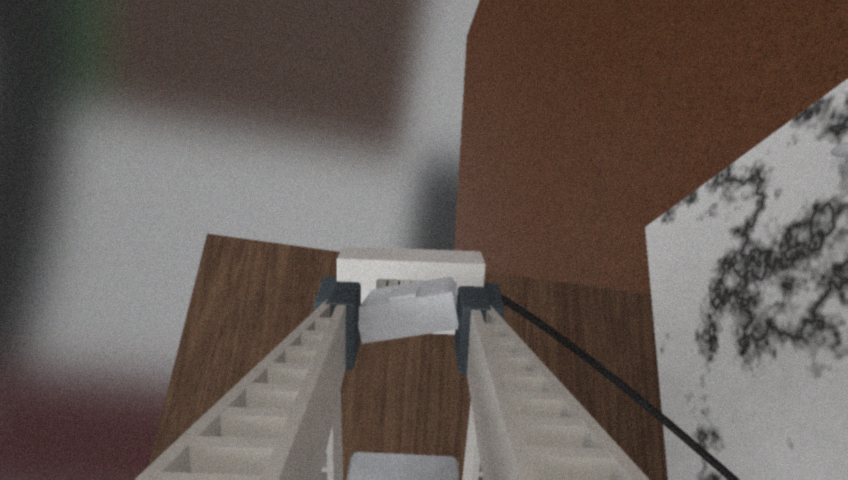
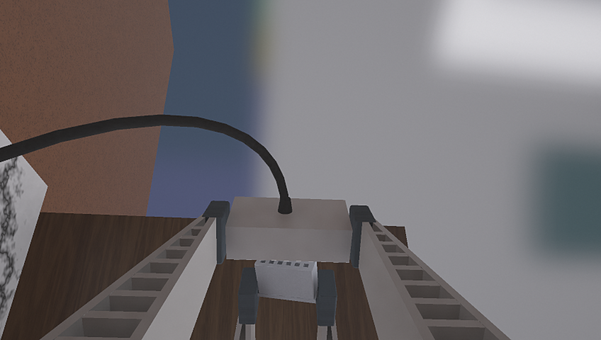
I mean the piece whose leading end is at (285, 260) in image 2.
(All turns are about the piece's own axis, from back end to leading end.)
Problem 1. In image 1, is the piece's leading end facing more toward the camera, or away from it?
away
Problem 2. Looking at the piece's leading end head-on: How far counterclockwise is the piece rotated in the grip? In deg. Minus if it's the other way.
-14
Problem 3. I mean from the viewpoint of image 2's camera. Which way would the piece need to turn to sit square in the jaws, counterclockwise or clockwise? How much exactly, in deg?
counterclockwise, 14°
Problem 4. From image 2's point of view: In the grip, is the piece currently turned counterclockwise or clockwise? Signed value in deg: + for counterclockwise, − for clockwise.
-14
